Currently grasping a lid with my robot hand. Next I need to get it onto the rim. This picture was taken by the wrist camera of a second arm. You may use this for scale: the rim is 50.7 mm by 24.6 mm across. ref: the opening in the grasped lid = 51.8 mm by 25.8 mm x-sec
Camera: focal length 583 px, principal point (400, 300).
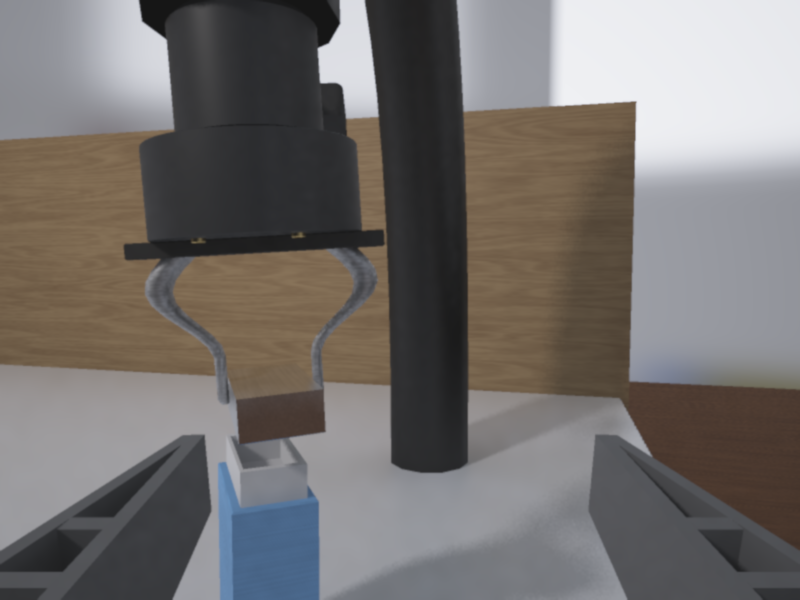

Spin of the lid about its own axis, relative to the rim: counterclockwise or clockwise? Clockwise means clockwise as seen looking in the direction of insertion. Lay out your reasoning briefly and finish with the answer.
Across its lower end, its midline runs from (232, 423) to (310, 413)
Matched to the rim, that would run from (232, 424) to (309, 413)
So it's rolled about 2° clockwise
So: clockwise

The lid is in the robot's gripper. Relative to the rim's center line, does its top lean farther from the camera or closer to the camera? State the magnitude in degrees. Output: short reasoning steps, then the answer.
If it were straight, the lid would be seen about 75° from end-on
It's seen about 75° from end-on
Its top leans 75 - 75 = 0°
So: 0°

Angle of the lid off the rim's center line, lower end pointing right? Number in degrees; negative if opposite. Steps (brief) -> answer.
Lower end at (272, 418)
10 mm back along its center line: (270, 392)
If it were straight, that would be at (272, 392)
The difference has a component of 1.3 px left
At about 2.67 px/mm, that's 1.3 / 2.67 = 0.5 mm
Its top leans asin(0.5 / 10) = 3° that way, so its lower end points right
So: 3

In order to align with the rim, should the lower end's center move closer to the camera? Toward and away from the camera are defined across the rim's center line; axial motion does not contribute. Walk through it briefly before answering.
Lower end at (272, 418), rim at (263, 448)
Gap along the axis ≈ 15.7 mm
Pushed straight on, it lands at (272, 458)
Its miss has a component of 11.0 px closer to the camera
Scale that way ≈ 0.79 px/mm
Offset = 11.0 / 0.79 = 13.9 mm
So: no

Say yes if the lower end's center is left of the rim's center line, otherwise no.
no

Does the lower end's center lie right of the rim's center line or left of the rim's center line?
right

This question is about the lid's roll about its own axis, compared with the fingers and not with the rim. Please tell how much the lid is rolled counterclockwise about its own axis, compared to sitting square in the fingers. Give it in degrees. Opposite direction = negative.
18
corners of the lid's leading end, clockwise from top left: (227, 406), (297, 397), (325, 432), (238, 445)
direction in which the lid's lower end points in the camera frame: [0.04, 1.00, 0.08]
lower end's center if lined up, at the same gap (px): (263, 410)
